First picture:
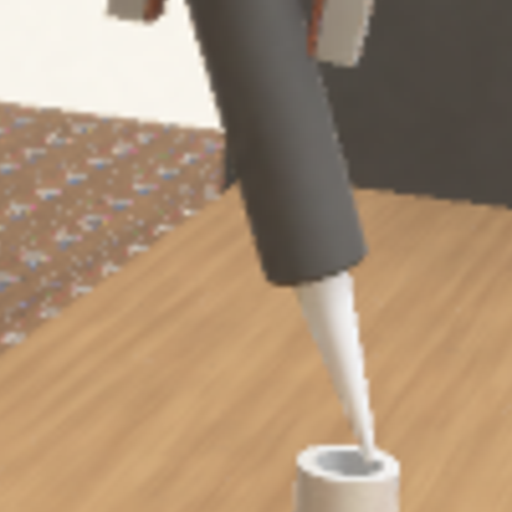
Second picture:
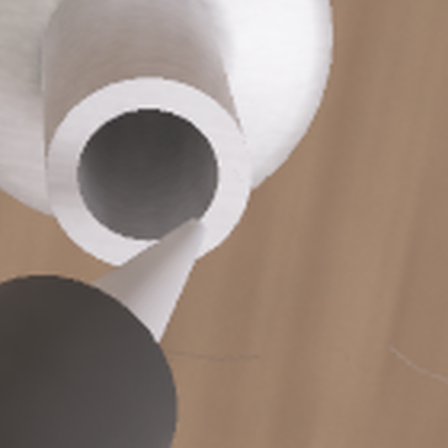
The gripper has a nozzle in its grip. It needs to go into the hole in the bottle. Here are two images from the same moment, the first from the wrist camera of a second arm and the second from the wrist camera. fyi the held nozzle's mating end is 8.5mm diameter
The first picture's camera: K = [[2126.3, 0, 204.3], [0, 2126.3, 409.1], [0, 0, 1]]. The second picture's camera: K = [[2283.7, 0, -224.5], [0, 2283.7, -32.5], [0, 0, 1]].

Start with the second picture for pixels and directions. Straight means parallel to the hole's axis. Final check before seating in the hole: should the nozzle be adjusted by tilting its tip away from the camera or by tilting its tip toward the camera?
It should be adjusted by tilting its tip 5° toward the camera.
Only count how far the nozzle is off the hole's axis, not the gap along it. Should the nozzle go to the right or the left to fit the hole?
It should go to the left.
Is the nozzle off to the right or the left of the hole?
It's off to the right.
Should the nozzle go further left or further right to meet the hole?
left
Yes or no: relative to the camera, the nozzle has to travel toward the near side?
Yes
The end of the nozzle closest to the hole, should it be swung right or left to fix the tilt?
It should be swung left.
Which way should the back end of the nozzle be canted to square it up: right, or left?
It should be canted right.
